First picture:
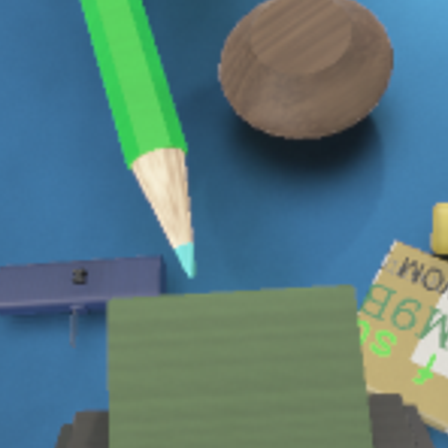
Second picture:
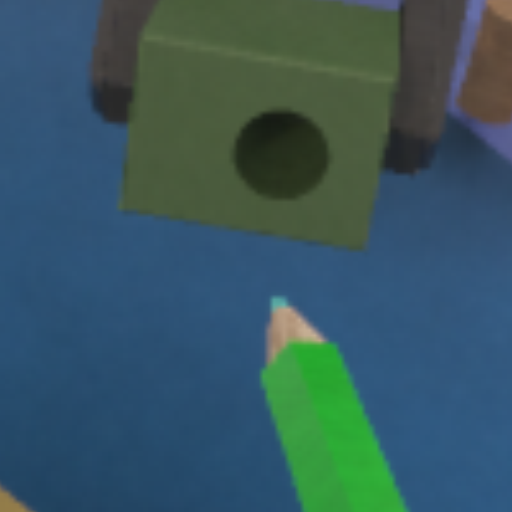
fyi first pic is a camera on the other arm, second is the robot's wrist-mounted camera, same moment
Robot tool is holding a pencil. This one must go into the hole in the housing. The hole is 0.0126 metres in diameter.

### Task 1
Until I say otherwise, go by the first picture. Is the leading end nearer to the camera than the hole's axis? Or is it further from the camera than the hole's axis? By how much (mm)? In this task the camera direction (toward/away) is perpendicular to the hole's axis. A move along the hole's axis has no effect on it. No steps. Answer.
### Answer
further, 15.6 mm
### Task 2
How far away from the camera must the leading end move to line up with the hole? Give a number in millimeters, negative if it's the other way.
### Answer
-15.6
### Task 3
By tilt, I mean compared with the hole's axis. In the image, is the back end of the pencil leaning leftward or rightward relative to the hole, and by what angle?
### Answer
Leftward, 13°
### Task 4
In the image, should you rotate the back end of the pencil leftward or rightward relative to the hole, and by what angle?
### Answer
Rightward, 13°
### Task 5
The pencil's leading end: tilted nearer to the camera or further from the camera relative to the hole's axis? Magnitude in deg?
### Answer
further, 1 deg
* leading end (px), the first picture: x=192, y=276
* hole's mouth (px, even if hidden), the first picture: x=208, y=317
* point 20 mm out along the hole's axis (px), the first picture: x=201, y=191
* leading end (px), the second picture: x=276, y=300
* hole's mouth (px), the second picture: x=281, y=155
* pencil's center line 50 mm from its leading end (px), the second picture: x=353, y=504
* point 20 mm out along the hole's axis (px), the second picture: x=268, y=211
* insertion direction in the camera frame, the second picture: [0.01, -0.36, 0.93]
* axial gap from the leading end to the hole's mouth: 11.3 mm
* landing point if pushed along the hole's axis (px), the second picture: x=283, y=265
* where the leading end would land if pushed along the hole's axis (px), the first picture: x=195, y=344
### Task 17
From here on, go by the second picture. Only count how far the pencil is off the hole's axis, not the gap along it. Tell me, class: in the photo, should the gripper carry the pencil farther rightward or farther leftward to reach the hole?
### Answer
It should carry it farther leftward.
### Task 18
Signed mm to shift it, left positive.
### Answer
3.1 mm
